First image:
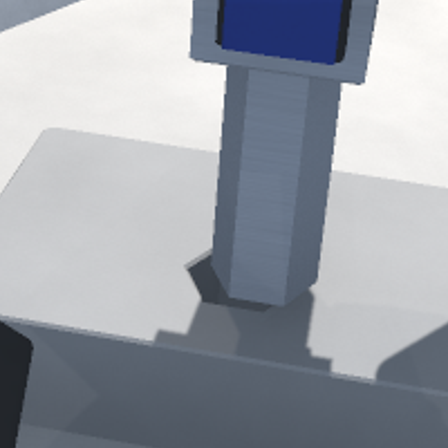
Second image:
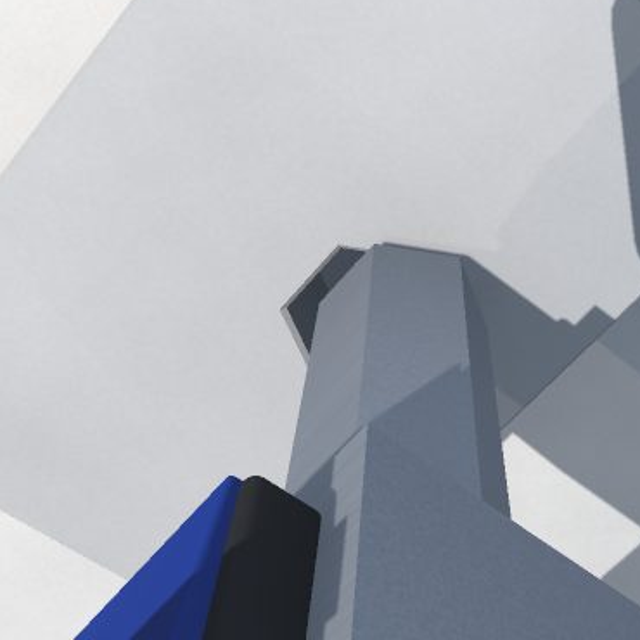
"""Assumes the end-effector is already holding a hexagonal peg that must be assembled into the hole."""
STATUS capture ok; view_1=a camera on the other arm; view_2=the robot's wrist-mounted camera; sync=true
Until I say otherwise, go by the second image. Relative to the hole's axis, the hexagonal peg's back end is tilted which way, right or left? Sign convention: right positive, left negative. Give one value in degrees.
0

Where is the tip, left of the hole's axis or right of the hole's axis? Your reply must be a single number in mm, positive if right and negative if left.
4

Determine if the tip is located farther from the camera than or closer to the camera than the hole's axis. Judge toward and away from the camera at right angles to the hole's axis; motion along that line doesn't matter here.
Closer

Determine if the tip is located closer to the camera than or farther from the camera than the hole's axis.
Closer

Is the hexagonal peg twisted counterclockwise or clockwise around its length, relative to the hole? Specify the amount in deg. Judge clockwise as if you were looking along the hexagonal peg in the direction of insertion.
0 deg

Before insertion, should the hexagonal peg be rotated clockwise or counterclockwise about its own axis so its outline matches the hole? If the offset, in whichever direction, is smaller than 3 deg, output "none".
none
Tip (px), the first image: (263,273)
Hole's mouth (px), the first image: (241,275)
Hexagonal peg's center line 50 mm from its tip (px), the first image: (284,73)
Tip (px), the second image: (404,315)
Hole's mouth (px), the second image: (372,323)
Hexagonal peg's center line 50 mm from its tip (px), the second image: (398,573)
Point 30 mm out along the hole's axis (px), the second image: (362,451)
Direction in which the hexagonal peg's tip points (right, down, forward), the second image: [-0.06, -0.41, 0.91]
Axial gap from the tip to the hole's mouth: 3 mm
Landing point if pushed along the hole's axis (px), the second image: (404,306)
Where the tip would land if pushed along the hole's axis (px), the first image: (262,283)
